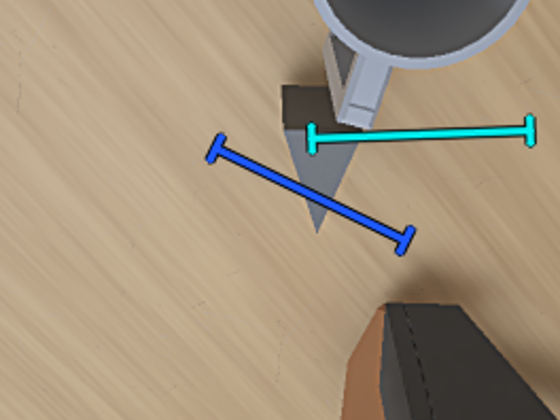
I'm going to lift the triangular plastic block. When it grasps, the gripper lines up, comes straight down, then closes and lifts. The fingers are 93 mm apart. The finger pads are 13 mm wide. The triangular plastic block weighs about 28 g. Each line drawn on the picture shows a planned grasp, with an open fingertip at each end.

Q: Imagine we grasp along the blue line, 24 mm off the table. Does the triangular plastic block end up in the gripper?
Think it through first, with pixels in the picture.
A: Open fingertips: (215, 148) and (405, 240)
Way in: clear.
The fingers overlap it by 20 mm from their tips.
Width at the pads: 10 mm
Once gripped, the pads press on it about 20° from head-on.
Weight: about 28 g
Center of mass: (317, 140), 24 mm horizontally from the middle of where it's gripped
The pads can hold that.
Answer: Yes
